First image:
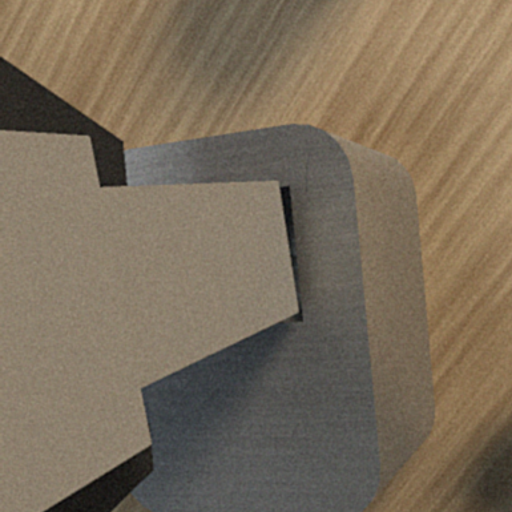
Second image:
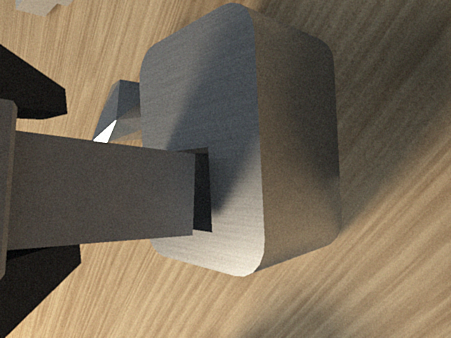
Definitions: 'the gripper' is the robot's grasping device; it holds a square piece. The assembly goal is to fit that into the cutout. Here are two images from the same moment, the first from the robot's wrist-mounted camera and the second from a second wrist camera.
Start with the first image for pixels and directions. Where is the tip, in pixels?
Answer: (230, 253)
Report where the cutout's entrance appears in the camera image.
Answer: (236, 259)
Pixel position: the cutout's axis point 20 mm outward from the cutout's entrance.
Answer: (171, 263)
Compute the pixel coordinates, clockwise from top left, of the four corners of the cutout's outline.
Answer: (173, 200), (289, 185), (303, 321), (187, 328)
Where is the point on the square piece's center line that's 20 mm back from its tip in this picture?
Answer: (162, 269)
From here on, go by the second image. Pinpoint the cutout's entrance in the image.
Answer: (184, 189)
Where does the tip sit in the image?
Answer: (170, 193)
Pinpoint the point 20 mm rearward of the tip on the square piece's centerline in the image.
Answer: (113, 192)
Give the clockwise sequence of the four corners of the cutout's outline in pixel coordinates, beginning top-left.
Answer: (161, 153), (208, 146), (212, 232), (164, 225)
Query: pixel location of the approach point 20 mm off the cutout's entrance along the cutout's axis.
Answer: (129, 194)
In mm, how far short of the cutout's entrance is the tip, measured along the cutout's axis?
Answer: 4.5 mm
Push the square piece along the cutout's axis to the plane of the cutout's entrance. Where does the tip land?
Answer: (181, 192)
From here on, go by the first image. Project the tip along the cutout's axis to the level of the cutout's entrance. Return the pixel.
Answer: (243, 253)
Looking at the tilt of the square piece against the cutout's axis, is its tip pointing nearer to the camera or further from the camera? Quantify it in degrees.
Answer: 0°
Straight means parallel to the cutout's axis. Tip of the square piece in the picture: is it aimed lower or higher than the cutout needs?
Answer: higher
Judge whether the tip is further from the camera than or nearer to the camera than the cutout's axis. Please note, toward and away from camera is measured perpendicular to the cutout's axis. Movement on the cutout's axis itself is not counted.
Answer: nearer
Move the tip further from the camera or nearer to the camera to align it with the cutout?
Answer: further
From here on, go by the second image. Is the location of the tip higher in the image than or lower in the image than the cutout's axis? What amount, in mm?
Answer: 1.1 mm lower
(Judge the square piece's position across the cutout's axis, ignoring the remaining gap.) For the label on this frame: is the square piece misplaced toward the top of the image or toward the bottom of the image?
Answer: Bottom
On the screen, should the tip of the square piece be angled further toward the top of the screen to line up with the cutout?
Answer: Yes
